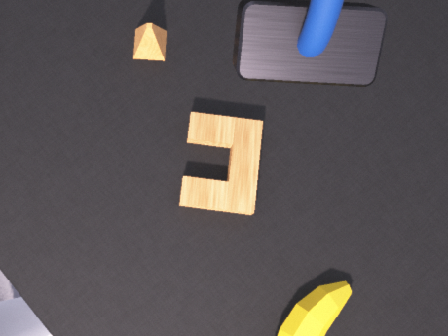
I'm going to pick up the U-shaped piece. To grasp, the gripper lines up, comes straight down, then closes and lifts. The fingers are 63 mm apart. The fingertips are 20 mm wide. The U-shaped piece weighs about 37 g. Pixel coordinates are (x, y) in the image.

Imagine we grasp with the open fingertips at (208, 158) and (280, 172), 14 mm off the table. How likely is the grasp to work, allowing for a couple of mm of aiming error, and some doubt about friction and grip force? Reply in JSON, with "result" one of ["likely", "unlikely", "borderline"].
{"result": "borderline"}
